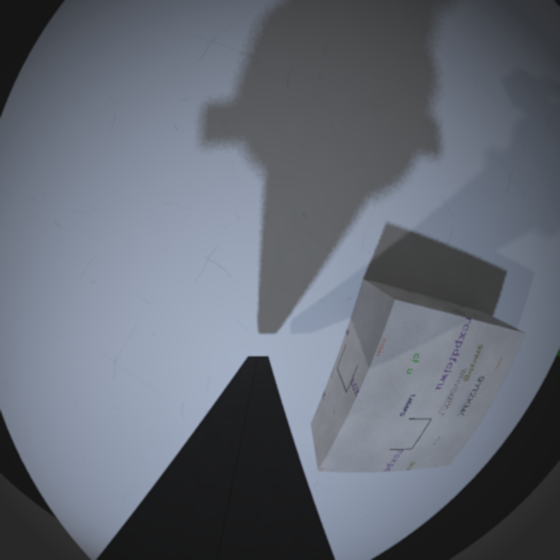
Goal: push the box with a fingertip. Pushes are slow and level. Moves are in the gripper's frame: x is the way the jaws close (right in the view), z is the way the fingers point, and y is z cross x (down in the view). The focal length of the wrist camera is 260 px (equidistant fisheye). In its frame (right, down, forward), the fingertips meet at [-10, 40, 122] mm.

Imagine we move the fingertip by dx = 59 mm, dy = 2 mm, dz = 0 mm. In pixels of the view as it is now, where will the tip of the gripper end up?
[375, 360]

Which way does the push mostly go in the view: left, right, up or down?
right

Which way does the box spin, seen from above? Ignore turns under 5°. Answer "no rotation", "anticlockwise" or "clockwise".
clockwise

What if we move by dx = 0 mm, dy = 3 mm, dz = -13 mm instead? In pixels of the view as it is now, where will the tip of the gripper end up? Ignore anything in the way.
[257, 381]

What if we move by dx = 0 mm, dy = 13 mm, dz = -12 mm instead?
[258, 398]

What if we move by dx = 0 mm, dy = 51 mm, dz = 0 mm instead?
[262, 434]

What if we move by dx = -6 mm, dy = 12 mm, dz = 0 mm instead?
[248, 382]
